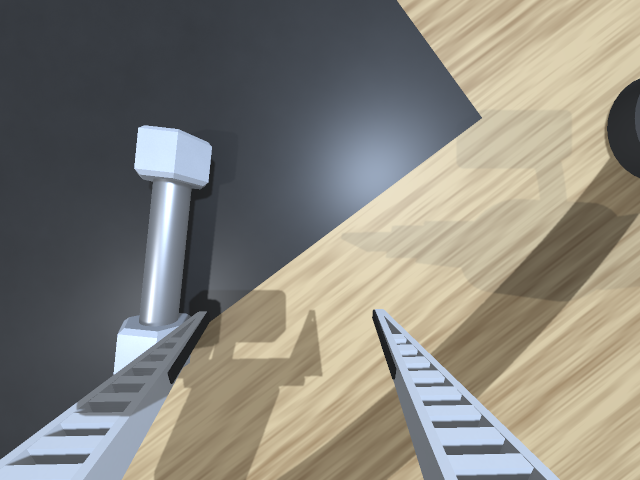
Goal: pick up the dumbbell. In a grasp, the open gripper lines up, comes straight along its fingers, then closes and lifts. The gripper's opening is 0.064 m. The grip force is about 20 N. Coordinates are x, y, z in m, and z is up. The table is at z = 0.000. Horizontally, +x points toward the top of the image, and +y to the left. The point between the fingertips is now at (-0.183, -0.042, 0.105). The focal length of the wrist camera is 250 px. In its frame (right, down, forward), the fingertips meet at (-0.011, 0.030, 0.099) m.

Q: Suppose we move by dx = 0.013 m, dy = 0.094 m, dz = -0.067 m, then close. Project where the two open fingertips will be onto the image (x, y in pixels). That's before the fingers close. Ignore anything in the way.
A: (108, 264) and (207, 263)

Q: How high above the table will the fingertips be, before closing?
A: 0.038 m

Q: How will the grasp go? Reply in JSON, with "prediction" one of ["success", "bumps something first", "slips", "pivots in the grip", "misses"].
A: {"prediction": "misses"}
